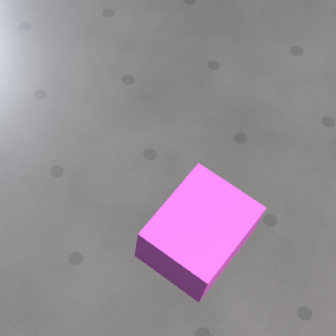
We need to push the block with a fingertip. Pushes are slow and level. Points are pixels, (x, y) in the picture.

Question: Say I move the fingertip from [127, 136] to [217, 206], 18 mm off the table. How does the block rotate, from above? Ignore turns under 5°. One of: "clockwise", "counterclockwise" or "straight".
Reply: clockwise
